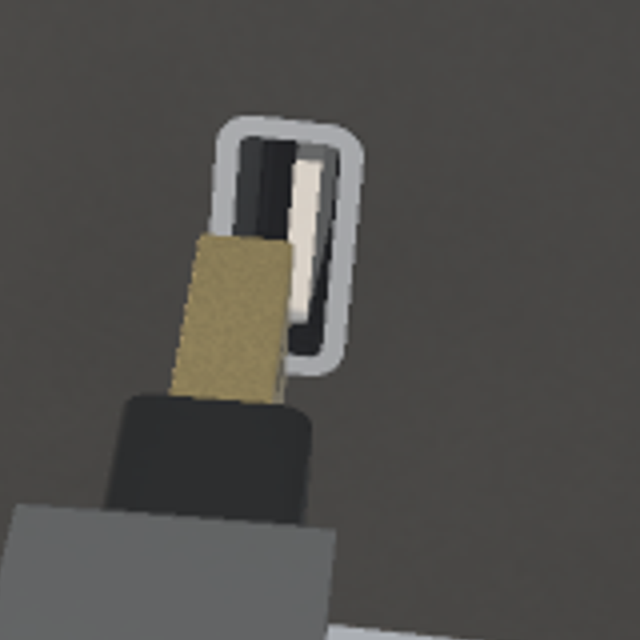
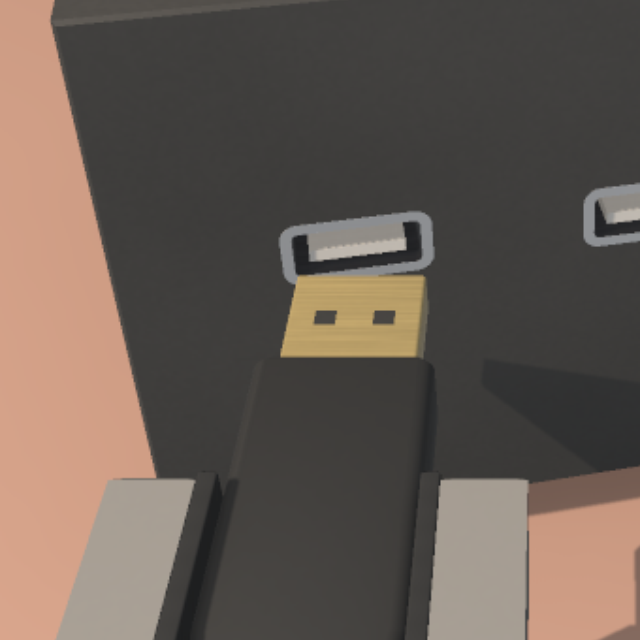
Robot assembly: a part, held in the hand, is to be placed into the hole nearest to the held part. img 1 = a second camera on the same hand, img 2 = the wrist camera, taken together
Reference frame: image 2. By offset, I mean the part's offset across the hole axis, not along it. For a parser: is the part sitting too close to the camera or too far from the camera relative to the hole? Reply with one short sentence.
It is too close to the camera.
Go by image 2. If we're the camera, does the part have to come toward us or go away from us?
away from us
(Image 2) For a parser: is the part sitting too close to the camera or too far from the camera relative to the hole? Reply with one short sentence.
It is too close to the camera.
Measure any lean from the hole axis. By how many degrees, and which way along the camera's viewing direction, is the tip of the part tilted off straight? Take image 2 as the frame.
2° toward the camera
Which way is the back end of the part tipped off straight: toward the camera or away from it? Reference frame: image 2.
The back end is tipped away from the camera.
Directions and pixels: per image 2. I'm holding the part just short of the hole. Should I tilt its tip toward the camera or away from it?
Away from the camera.
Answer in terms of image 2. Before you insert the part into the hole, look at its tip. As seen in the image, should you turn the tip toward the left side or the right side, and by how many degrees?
The left side, 12 degrees
